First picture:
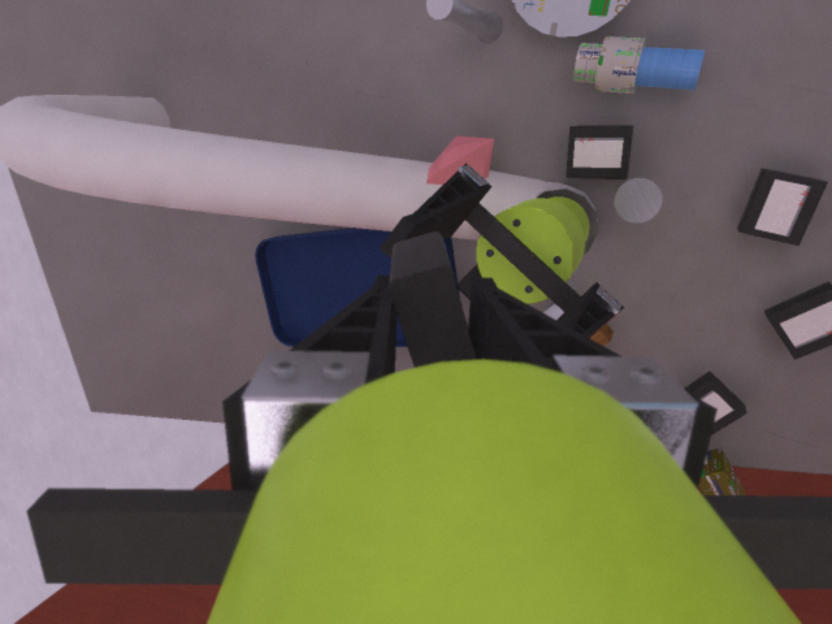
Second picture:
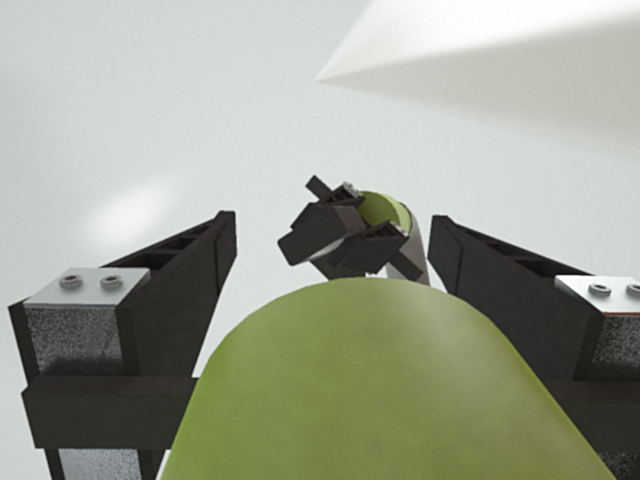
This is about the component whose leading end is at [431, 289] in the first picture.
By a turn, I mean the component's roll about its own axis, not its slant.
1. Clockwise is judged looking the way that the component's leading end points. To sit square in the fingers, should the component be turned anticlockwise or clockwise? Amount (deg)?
18° clockwise
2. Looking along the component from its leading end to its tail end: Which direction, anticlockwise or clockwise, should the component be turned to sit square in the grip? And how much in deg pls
18° anticlockwise
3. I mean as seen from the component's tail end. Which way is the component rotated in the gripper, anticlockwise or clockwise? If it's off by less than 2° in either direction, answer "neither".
Anticlockwise
